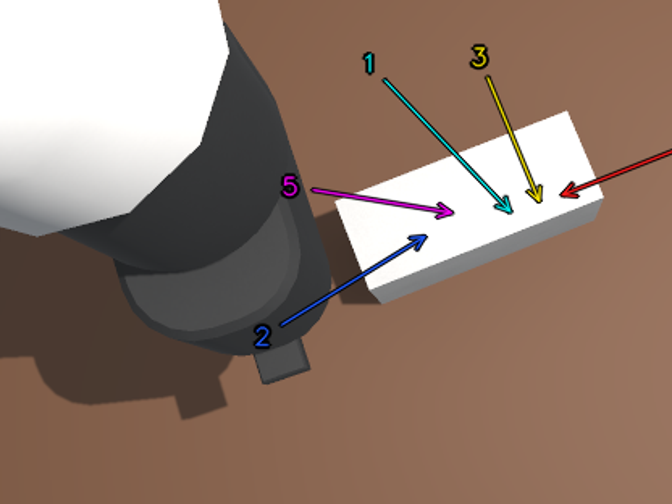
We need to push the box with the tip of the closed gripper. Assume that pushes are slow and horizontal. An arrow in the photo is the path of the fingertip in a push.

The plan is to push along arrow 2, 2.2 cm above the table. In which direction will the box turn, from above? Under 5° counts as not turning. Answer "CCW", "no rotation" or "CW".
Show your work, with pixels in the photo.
The push goes from [281, 324] to [424, 236].
In the photo, it goes mostly right.
The center of mass is at [471, 211].
The push's line passes through the center of mass.
Pushing right, through the center of mass, slides it with almost no turn.
Answer: no rotation
